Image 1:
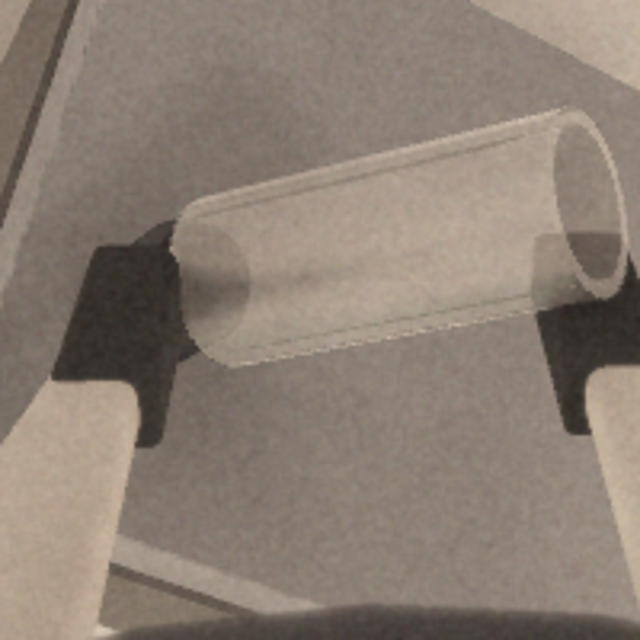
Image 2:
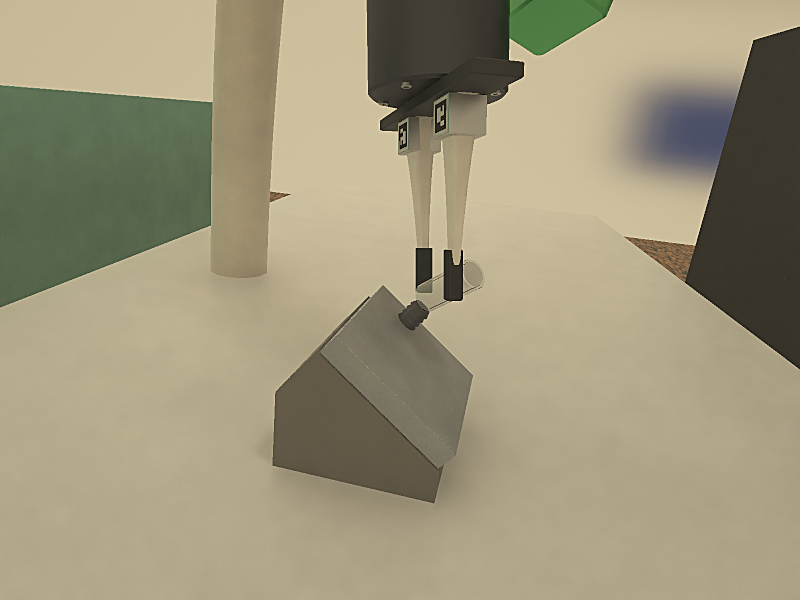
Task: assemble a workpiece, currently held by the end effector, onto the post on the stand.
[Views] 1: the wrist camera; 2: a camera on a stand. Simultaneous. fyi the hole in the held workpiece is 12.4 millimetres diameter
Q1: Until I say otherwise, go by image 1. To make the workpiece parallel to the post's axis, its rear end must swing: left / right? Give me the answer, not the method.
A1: left
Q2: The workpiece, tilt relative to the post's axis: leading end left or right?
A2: left
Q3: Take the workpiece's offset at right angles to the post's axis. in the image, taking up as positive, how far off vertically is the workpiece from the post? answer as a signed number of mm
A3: -2.2 mm
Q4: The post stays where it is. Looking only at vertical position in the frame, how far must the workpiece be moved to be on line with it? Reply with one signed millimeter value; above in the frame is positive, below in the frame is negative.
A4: +2.2 mm
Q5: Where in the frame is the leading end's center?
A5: (220, 282)
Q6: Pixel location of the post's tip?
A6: (203, 273)
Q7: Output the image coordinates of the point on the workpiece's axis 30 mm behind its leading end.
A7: (532, 214)
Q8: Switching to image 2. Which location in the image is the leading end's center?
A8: (426, 297)
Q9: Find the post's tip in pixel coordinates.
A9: (422, 306)
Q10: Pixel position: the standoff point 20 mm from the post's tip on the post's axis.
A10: (450, 281)
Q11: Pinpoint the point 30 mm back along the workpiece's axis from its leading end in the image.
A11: (466, 277)
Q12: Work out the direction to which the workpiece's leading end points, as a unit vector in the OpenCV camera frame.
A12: [-0.59, 0.31, 0.75]
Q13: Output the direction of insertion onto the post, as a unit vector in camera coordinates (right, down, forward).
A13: [-0.68, 0.65, 0.35]
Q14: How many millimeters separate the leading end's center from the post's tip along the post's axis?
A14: 4.9 mm
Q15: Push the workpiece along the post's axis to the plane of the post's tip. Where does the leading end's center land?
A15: (419, 303)
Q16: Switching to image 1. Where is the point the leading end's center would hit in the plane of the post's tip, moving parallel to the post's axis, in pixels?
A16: (198, 296)
